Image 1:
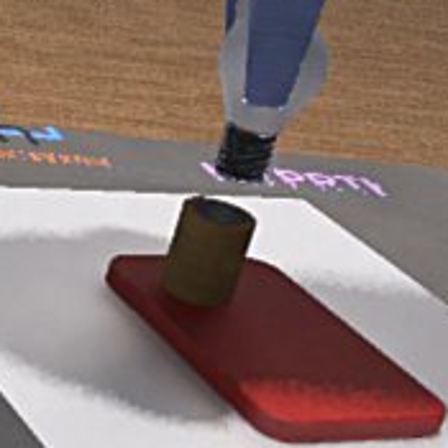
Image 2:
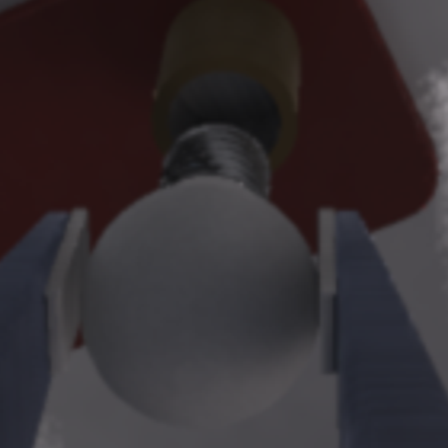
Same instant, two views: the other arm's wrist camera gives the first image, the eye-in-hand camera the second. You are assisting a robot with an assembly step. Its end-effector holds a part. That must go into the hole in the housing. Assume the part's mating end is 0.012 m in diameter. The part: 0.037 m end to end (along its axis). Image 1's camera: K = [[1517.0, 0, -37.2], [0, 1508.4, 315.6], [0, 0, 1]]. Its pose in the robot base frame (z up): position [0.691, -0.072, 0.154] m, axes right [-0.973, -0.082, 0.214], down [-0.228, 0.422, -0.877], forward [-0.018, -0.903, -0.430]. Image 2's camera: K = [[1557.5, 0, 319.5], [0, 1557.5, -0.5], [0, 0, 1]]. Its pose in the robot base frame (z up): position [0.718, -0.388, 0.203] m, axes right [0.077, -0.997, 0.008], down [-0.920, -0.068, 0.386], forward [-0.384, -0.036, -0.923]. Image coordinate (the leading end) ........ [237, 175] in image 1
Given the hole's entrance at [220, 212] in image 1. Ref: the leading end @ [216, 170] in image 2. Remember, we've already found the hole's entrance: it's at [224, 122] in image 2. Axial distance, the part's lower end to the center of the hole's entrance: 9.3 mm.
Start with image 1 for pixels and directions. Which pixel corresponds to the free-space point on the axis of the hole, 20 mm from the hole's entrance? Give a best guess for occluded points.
[247, 127]
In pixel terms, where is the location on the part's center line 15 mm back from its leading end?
[258, 110]
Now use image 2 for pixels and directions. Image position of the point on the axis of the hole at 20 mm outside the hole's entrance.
[215, 212]
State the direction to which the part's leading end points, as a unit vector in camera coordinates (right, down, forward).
[0.00, -0.38, 0.92]
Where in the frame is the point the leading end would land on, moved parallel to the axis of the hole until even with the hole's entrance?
[221, 130]
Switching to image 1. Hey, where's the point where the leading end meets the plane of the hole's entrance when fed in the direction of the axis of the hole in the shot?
[224, 213]
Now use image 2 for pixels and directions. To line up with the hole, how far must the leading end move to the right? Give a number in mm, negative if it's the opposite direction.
0.3
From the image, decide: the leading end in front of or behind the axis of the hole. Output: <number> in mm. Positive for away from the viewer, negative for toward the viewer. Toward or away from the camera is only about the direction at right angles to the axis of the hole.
1.1
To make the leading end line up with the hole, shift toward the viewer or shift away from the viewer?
Toward
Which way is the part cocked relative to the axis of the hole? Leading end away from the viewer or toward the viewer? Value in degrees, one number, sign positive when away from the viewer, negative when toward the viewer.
0
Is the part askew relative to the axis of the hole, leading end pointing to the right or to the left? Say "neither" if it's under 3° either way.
neither
